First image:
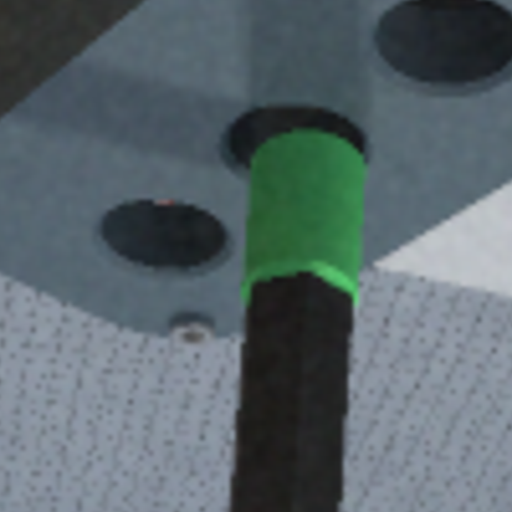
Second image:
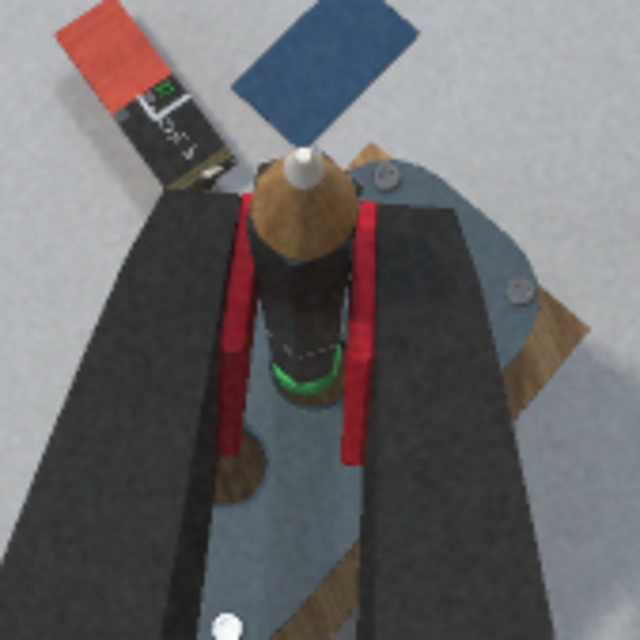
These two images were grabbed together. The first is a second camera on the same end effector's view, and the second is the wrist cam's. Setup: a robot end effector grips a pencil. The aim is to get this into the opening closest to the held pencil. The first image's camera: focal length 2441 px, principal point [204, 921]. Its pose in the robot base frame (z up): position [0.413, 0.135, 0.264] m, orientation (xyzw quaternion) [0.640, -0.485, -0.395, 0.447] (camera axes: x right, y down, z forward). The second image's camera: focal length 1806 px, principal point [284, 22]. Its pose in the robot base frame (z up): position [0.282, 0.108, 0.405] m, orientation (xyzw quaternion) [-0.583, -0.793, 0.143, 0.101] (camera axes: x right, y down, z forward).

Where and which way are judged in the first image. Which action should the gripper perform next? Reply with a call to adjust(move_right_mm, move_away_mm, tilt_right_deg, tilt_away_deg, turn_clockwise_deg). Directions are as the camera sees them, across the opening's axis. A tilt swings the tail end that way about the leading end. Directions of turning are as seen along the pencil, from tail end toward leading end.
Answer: adjust(-1.2, -0.4, 0, 4, 0)
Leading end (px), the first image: [308, 158]
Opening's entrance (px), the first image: [295, 150]
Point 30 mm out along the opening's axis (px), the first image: [272, 473]
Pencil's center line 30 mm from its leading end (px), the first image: [287, 467]
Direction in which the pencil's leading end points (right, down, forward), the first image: [0.07, -0.93, 0.36]
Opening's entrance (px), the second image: [313, 365]
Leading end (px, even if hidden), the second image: [305, 361]
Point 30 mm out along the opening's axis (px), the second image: [315, 326]
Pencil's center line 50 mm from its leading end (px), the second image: [305, 321]
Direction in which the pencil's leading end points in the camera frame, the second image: [0.01, 0.28, 0.96]
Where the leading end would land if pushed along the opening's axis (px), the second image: [305, 362]
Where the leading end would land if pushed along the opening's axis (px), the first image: [309, 154]
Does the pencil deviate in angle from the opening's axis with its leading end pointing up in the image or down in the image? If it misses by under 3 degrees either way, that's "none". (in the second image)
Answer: Up
